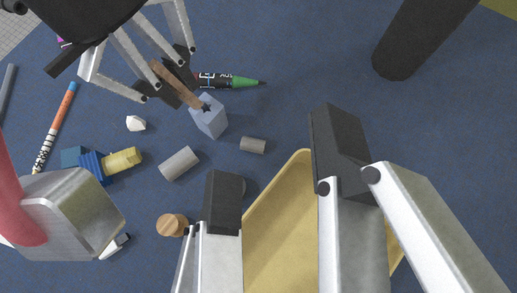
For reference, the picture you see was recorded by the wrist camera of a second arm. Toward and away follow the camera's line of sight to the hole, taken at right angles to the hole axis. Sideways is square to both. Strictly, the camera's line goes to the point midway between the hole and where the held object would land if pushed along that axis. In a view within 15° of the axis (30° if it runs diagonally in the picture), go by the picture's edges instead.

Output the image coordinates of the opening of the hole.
(205, 107)
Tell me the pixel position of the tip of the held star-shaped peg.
(198, 105)
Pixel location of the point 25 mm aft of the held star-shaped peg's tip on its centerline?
(185, 93)
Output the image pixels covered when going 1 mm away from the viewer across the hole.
0.9
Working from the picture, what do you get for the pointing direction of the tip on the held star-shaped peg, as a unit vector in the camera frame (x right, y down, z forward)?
[0.29, 0.30, 0.91]
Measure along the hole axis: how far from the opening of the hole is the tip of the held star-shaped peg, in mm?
1.7 mm
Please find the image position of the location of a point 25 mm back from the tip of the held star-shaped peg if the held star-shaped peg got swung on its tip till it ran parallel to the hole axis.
(193, 93)
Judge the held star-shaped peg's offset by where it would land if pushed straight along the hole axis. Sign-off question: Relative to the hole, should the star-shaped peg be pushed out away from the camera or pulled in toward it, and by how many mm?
In toward the camera, 4.6 mm
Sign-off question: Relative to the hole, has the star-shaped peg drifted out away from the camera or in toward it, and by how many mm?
Out away from the camera, 4.6 mm
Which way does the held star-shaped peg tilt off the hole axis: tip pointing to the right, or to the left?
Right
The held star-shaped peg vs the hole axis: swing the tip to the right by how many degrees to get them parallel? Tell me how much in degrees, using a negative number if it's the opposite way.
-15
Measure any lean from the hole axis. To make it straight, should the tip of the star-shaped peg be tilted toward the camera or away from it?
The tip should be tilted 9° away from the camera.
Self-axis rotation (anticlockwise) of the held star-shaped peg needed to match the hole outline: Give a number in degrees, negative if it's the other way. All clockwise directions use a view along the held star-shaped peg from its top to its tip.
25
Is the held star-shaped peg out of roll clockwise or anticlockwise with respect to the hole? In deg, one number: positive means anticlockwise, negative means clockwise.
-25
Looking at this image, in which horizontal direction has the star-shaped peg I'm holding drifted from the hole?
To the left.
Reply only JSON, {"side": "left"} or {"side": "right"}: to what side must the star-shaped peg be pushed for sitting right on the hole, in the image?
{"side": "right"}
